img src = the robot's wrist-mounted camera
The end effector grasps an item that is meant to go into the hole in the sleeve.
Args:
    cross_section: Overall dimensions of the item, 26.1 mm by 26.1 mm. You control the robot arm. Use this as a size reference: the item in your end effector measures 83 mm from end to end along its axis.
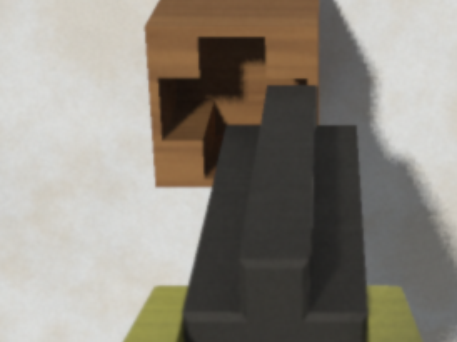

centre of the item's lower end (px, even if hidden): [292, 145]
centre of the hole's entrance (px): [233, 110]
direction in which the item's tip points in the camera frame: [0.00, -0.45, 0.89]
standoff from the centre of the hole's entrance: 0.2 mm
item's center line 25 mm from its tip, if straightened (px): [288, 191]
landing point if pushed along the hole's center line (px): [292, 145]
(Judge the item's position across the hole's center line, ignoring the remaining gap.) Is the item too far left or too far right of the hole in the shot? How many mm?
Right, 12.7 mm
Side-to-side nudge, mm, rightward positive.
-12.7 mm
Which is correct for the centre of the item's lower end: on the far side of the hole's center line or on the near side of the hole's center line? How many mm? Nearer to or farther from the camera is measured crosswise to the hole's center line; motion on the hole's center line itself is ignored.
5.4 mm to the far side
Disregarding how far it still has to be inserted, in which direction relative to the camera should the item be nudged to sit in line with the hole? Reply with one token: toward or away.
toward
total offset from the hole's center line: 13.8 mm
